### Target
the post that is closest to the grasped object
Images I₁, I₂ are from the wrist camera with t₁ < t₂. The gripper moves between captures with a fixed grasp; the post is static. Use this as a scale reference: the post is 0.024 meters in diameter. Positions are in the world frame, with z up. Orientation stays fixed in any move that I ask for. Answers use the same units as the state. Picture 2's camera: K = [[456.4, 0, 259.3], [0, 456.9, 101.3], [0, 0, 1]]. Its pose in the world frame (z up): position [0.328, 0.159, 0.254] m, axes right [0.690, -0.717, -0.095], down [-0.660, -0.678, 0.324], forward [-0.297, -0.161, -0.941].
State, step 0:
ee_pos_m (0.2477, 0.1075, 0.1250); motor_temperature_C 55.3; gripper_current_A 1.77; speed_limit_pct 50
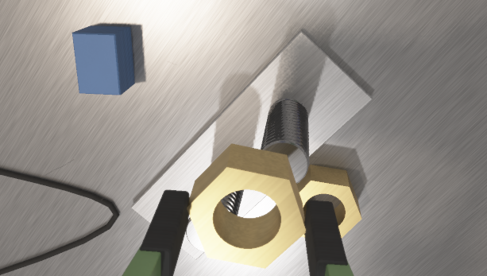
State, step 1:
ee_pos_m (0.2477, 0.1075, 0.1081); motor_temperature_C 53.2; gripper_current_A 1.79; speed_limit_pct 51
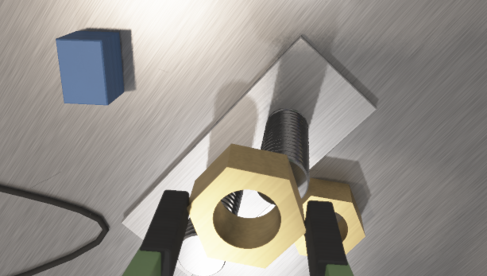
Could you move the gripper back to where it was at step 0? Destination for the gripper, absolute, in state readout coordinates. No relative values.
(0.2477, 0.1075, 0.1250)

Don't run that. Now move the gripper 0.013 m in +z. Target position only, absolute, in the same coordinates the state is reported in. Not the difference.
(0.2477, 0.1075, 0.1211)
